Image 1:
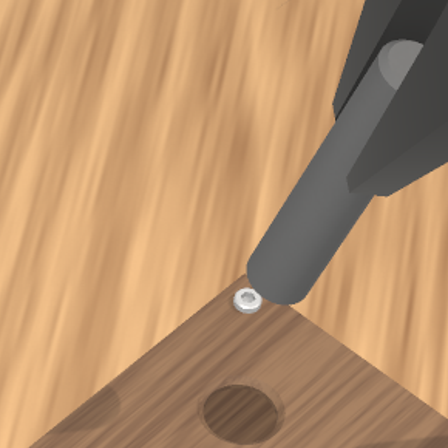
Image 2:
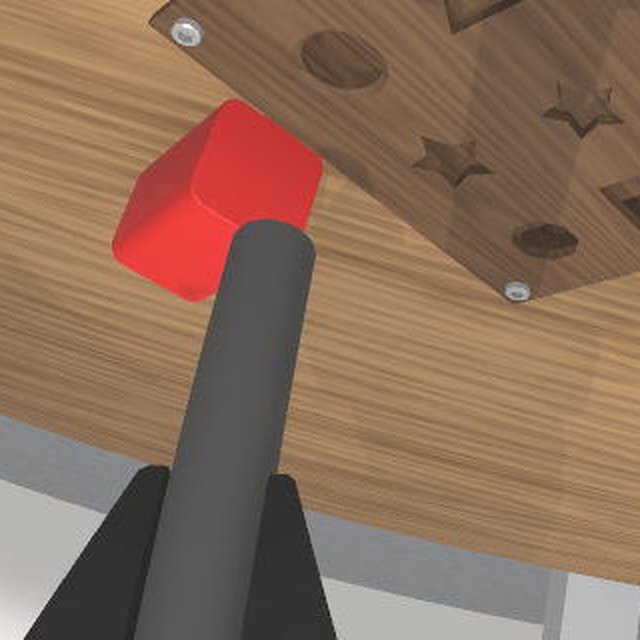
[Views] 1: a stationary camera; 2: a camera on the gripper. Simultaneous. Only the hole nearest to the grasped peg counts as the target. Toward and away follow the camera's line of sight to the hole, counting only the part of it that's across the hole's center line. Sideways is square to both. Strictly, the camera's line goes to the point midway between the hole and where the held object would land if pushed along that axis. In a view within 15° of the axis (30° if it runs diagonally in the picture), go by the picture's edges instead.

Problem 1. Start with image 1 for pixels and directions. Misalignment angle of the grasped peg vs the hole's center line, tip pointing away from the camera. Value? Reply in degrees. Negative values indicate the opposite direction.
4
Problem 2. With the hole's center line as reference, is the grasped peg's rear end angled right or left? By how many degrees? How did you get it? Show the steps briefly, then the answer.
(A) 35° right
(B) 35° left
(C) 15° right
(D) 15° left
Tip at [275, 280]
30 mm back along its center line: [337, 186]
If it were straight, that would be at [295, 166]
The difference has a component of 44.7 px right
At about 5.8 px/mm, that's 44.7 / 5.8 = 7.7 mm
Its rear end leans asin(7.7 / 30) = 15° that way, so its tip points left
So: C
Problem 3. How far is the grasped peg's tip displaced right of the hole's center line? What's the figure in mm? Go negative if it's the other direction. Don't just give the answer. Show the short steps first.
Tip at [275, 280], hole at [241, 409]
Gap along the axis ≈ 37.8 mm
Pushed straight in, it lands at [253, 409]
Its miss has a component of 12.6 px right
Scale that way ≈ 5.23 px/mm
Offset = 12.6 / 5.23 = 2.4 mm
So: 2.4
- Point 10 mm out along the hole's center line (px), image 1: [246, 377]
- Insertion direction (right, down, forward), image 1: [-0.04, 0.68, 0.73]
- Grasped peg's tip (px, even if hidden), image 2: [274, 244]
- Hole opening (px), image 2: [339, 66]
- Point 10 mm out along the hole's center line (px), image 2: [324, 110]
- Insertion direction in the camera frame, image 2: [0.15, -0.83, 0.53]
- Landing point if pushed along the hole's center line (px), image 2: [338, 56]
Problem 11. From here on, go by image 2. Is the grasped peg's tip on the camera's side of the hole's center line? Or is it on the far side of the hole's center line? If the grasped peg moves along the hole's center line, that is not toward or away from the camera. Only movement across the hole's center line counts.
Camera's side
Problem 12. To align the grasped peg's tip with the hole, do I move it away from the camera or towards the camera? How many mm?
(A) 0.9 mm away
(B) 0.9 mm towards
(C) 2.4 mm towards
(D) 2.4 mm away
D
